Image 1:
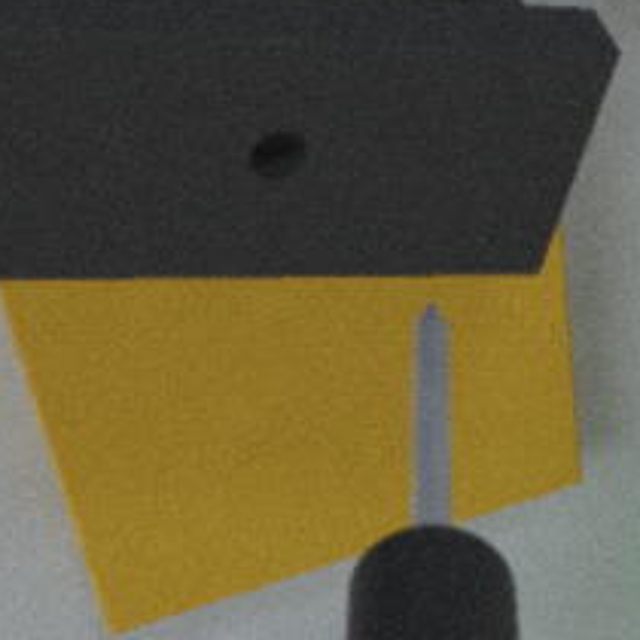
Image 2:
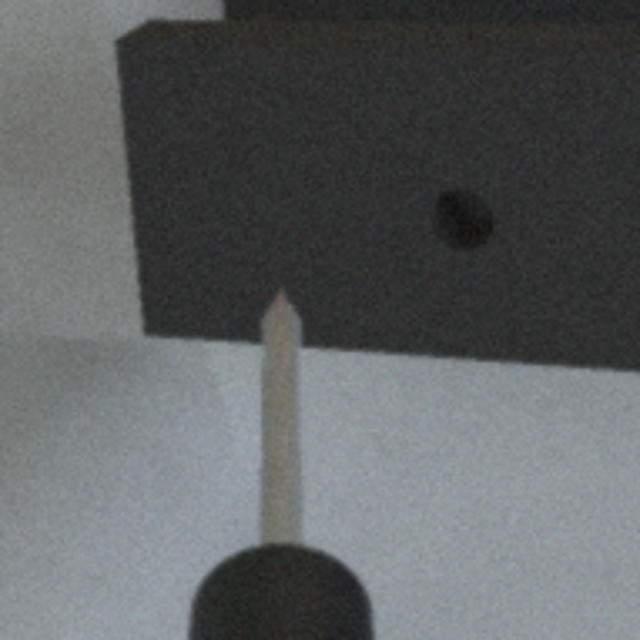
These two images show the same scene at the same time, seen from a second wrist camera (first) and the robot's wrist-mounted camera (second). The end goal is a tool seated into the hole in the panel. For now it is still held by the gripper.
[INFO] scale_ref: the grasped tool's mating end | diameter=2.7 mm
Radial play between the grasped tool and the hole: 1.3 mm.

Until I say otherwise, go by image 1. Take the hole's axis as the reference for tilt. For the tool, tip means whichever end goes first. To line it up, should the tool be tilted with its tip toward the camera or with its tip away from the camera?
Tilt it 19.0° with its tip toward the camera.
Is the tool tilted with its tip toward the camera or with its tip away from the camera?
It's tilted 19.0° with its tip away from the camera.
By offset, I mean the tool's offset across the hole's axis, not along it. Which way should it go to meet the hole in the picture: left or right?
Left
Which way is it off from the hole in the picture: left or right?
Right
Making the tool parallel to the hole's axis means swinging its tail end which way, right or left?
Right
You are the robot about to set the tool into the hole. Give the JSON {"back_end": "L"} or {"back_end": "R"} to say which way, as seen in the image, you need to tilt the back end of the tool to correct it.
{"back_end": "R"}
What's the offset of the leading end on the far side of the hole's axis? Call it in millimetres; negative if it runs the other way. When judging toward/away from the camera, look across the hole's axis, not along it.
4.6
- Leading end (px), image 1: (431, 303)
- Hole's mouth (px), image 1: (279, 156)
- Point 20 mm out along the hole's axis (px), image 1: (338, 318)
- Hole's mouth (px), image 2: (462, 220)
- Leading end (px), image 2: (281, 294)
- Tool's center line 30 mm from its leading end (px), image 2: (281, 559)
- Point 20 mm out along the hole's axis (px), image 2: (383, 316)
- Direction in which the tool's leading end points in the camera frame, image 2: [0.00, -0.32, 0.95]
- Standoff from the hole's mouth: 18.1 mm
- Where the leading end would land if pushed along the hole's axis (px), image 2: (361, 211)
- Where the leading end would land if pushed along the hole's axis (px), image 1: (370, 160)
